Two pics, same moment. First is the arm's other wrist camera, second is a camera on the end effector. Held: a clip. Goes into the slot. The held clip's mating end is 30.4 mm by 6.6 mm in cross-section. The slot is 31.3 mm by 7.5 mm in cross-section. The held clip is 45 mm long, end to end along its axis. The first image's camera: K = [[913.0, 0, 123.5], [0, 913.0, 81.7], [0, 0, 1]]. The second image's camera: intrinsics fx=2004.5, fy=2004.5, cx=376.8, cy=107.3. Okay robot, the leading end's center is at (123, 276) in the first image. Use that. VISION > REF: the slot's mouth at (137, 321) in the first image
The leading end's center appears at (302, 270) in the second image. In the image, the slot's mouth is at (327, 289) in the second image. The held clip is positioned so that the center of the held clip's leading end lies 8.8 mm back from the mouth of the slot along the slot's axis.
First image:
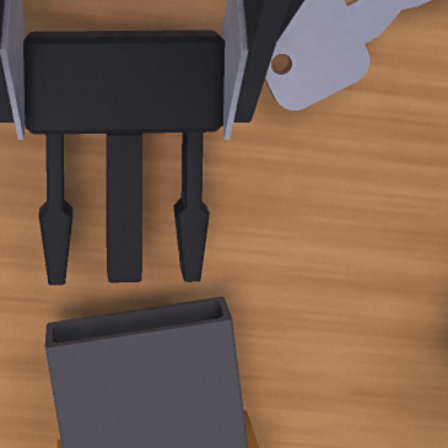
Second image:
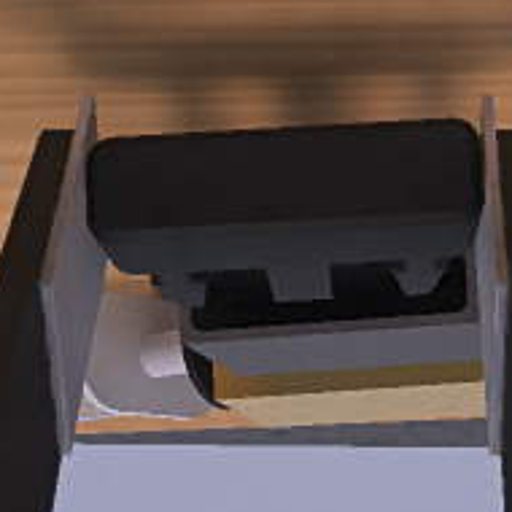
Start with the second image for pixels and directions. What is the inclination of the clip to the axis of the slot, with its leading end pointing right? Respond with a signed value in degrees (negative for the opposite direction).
-8

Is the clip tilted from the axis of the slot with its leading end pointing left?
yes

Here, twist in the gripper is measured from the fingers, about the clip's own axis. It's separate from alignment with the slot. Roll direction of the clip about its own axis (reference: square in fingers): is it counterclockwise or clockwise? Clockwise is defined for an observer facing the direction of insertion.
counterclockwise

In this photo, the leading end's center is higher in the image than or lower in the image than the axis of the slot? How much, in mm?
0.6 mm higher
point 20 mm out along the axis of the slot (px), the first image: (122, 218)
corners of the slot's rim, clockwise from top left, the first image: (52, 324), (218, 299), (224, 317), (51, 343)
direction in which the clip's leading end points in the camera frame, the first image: [0.00, 0.98, 0.19]
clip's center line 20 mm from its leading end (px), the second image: (295, 234)
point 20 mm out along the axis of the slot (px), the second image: (295, 257)
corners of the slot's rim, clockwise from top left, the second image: (188, 266), (464, 245), (469, 311), (190, 332)
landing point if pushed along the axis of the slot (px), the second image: (316, 284)
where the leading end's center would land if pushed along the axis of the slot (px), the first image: (130, 320)

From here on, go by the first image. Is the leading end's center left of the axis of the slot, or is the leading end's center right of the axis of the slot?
left
